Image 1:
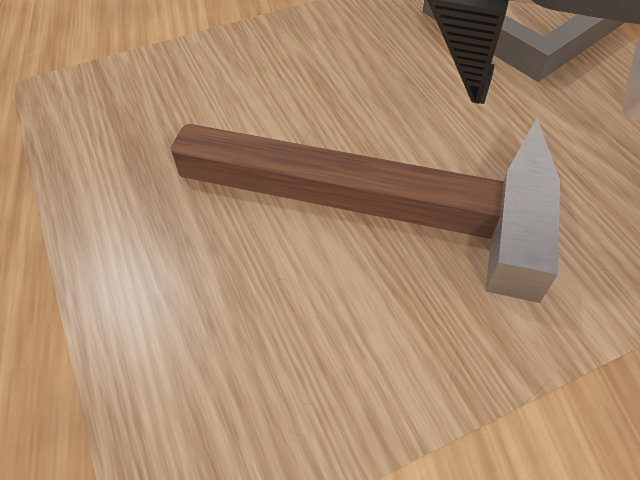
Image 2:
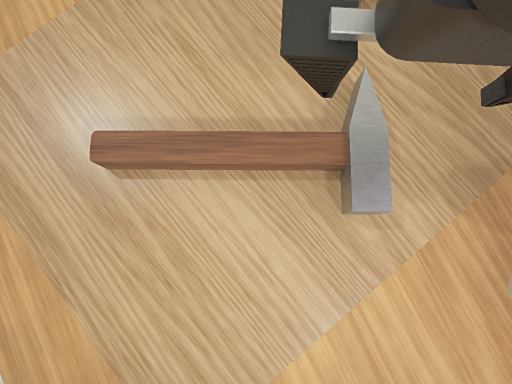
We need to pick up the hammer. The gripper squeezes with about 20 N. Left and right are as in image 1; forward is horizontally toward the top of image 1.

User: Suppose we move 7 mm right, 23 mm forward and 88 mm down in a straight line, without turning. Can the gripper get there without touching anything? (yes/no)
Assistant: no
